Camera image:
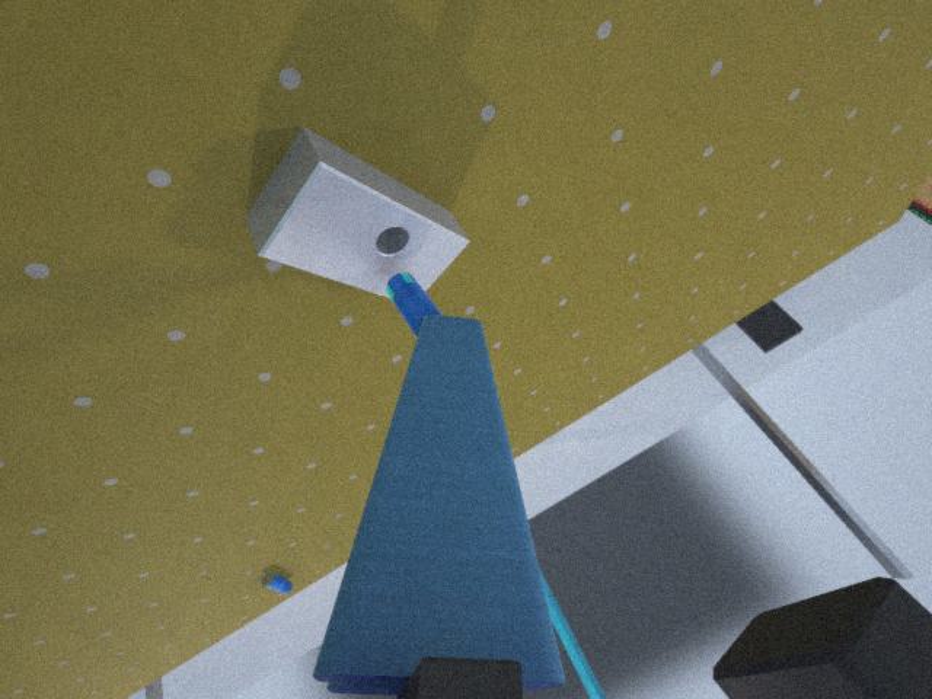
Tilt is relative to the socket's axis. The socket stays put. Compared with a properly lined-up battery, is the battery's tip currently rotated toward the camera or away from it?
The tip is rotated 10° away from the camera.
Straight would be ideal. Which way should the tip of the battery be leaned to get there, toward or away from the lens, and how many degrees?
Toward the lens, 10°
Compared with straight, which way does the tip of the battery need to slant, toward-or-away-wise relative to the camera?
Toward the camera
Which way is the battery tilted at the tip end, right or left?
Left
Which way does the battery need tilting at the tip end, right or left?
Right
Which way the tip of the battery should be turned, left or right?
It should be turned to the right.
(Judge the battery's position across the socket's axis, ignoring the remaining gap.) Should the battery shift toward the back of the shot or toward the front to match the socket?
Toward the front
